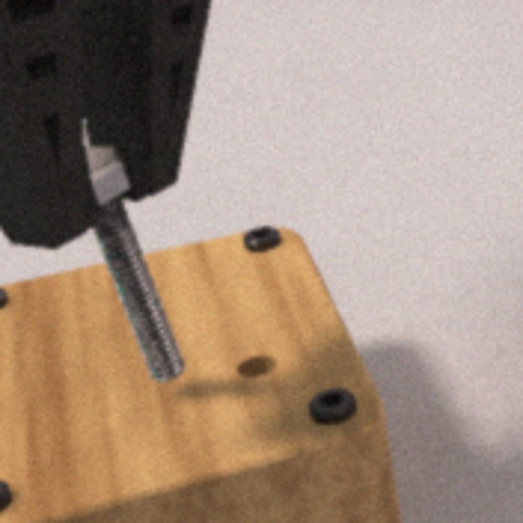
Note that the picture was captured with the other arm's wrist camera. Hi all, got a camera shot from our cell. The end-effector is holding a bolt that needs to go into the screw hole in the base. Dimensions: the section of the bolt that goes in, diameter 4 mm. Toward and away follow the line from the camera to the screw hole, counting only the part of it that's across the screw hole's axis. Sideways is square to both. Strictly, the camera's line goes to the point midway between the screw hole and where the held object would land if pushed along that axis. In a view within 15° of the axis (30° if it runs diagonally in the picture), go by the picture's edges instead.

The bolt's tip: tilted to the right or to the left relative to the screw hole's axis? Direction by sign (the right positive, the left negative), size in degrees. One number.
+5
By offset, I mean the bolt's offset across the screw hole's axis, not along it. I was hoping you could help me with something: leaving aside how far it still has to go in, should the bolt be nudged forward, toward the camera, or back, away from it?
back
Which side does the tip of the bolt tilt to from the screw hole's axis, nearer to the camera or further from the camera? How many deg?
7° further
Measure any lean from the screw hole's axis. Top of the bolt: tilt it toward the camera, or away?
Away
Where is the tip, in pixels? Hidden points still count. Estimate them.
[168, 371]
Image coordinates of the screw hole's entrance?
[256, 366]
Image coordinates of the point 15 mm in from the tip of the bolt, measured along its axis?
[127, 266]
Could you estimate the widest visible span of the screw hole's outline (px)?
40
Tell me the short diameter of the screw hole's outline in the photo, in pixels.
20
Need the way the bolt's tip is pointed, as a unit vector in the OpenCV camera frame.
[0.11, 0.80, 0.59]
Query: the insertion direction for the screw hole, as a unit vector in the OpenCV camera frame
[0.06, 0.88, 0.47]
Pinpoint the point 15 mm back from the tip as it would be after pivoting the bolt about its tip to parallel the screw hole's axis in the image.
[139, 255]
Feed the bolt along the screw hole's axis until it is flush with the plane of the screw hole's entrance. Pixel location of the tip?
[174, 392]
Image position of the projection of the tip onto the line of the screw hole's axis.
[252, 345]
